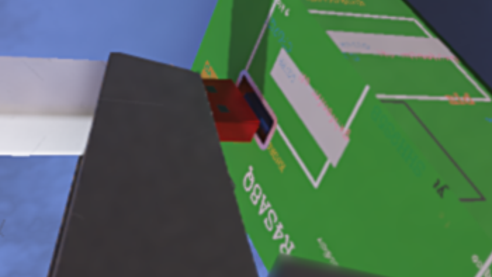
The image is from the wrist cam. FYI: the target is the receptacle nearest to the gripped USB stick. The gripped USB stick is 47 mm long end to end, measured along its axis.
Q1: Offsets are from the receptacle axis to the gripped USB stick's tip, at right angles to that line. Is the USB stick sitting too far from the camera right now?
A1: Yes
